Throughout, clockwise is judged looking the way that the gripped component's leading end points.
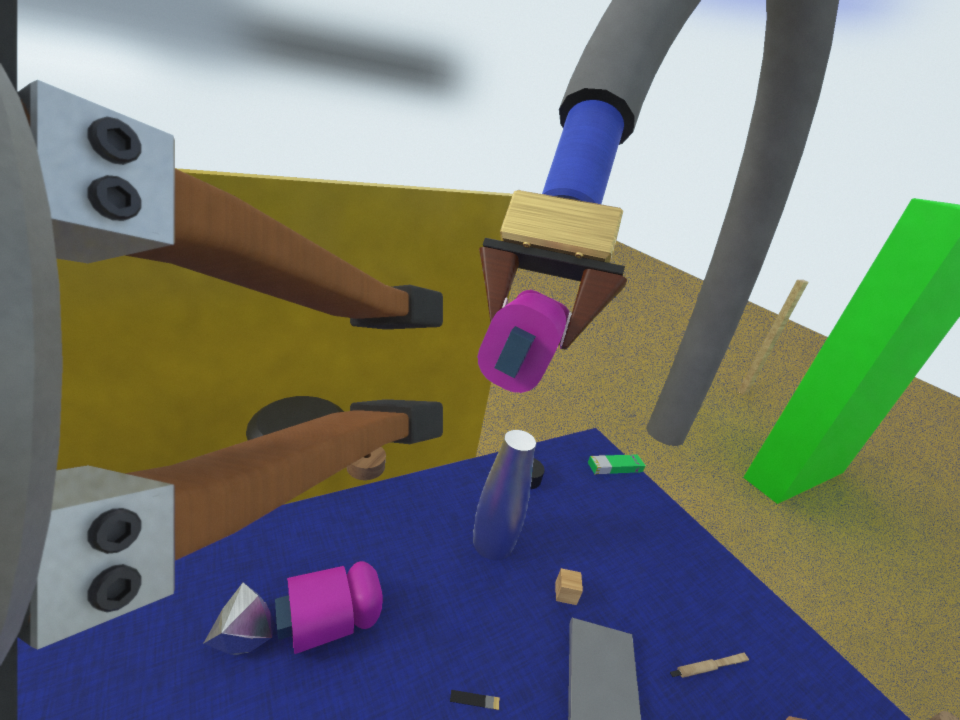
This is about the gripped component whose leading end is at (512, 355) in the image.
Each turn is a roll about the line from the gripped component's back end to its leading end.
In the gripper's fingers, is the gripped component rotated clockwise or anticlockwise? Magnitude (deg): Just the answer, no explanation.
13° anticlockwise

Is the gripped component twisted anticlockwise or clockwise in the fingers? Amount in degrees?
13° anticlockwise
